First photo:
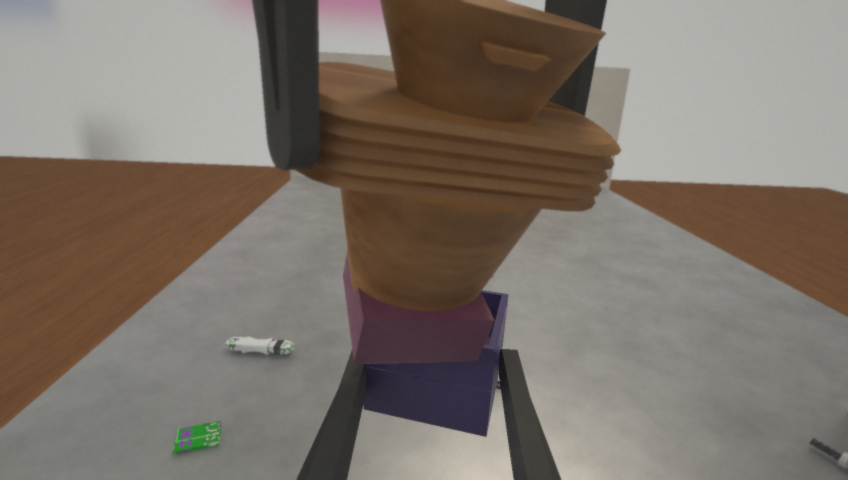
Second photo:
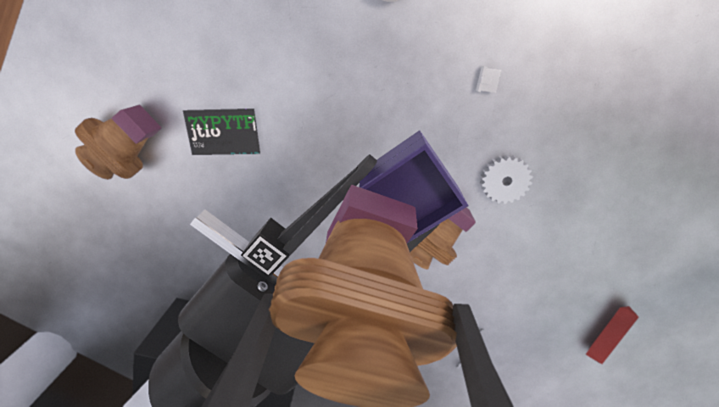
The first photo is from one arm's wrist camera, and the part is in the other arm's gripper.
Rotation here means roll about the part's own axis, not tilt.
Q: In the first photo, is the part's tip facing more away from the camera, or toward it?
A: Away

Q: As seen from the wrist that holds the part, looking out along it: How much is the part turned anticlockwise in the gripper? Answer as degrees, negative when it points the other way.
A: -21
